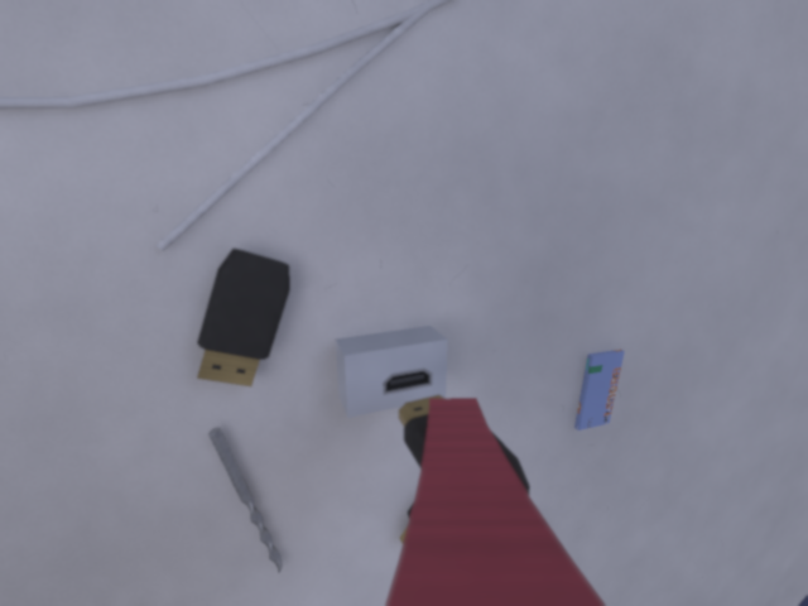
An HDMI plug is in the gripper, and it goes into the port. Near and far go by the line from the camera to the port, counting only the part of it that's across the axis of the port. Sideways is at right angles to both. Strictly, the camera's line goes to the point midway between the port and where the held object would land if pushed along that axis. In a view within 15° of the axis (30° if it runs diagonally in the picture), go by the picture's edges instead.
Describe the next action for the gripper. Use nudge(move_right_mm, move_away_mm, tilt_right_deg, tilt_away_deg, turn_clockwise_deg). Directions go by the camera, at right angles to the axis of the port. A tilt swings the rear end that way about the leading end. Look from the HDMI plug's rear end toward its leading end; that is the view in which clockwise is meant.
nudge(1.1, 1.1, 0, -2, 1)
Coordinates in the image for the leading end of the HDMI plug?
(422,405)
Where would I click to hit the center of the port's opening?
(408,380)
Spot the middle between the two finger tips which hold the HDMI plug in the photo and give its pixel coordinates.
(452,431)
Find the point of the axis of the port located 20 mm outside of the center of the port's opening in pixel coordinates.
(436,415)
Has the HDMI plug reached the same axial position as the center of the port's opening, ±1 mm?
No
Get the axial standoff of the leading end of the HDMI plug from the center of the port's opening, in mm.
14.4 mm
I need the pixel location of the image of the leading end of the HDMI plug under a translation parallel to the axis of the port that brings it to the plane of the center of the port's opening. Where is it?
(403,380)
